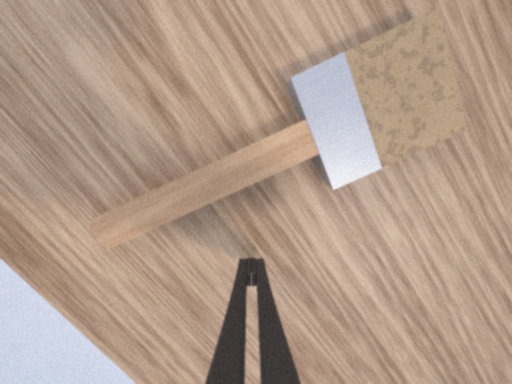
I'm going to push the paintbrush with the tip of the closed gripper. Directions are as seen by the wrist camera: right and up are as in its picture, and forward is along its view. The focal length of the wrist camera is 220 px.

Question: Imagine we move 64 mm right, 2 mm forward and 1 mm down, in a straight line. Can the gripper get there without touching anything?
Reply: Yes

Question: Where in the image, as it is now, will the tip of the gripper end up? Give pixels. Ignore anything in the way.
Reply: [360, 264]

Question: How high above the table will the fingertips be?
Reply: 6 mm
